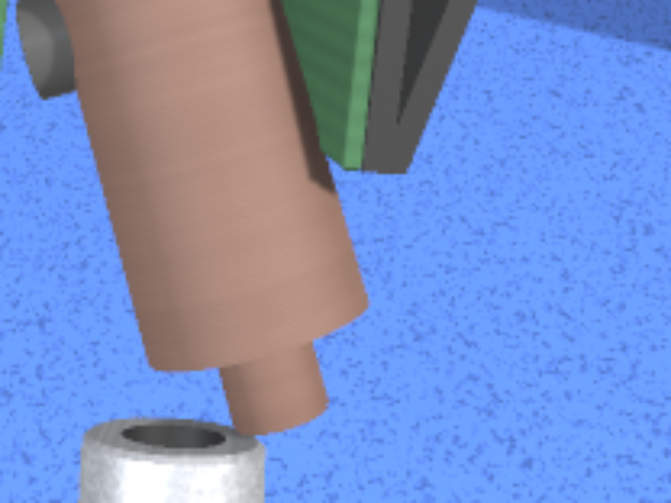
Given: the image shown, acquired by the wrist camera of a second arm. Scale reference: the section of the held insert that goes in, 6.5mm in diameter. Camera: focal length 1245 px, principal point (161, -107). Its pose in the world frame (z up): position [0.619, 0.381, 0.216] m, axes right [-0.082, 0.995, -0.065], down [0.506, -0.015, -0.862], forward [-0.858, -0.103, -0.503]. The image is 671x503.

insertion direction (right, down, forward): [-0.05, 0.98, -0.20]
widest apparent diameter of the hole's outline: 105 px
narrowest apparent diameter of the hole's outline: 23 px
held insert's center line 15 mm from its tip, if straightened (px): (289, 183)
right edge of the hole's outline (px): (226, 439)
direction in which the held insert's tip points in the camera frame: [0.27, 0.95, -0.14]
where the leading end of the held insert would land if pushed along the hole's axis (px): (281, 435)
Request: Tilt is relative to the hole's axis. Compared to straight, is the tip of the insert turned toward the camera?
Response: No
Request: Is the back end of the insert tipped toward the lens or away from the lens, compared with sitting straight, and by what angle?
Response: Toward the lens, 5°
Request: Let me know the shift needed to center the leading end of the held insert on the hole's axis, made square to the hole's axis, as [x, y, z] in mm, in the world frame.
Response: [1.7, -6.8, 2.0]
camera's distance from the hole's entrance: 8.7 cm
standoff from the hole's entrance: 1.1 mm
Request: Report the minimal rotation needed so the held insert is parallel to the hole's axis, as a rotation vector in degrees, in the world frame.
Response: [-13, -5, -12]
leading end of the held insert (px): (282, 416)
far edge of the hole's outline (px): (176, 424)
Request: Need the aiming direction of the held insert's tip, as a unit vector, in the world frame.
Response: [0.58, 0.27, -0.77]
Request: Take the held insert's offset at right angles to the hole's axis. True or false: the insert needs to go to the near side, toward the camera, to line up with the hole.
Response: True
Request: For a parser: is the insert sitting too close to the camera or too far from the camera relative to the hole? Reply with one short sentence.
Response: It is too far from the camera.
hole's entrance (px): (173, 435)
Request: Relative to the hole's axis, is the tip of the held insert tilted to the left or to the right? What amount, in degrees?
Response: 18 degrees right
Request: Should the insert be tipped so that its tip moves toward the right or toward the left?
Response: Its tip should move toward the left.
